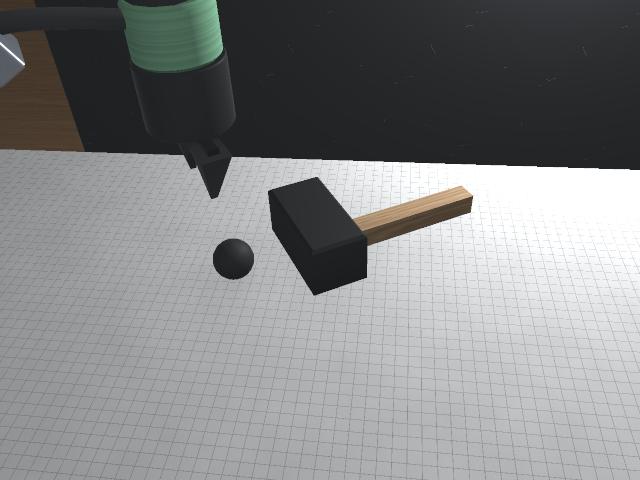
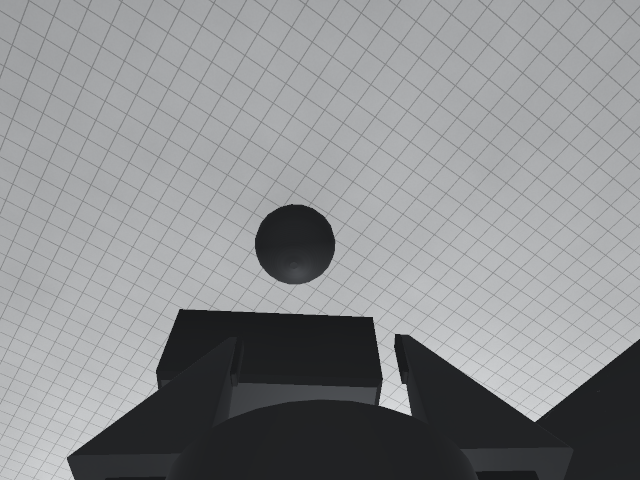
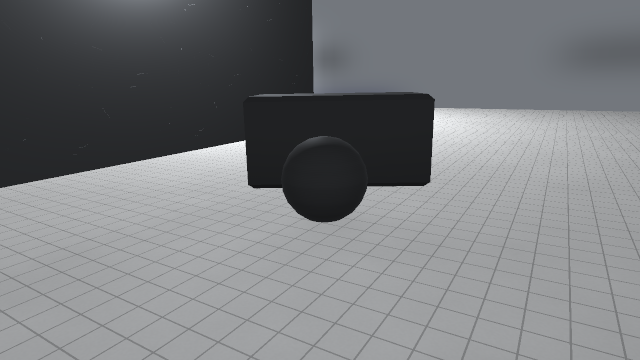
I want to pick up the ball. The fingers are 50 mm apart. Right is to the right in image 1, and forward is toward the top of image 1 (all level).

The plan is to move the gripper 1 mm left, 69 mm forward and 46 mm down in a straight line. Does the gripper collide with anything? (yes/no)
no
